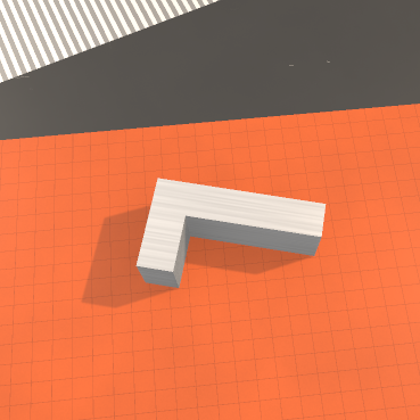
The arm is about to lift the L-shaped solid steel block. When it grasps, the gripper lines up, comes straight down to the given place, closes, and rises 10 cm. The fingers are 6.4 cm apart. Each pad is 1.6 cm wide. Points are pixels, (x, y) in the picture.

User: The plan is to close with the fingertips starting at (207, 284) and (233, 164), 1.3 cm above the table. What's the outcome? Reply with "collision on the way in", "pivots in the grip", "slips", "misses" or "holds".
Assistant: holds
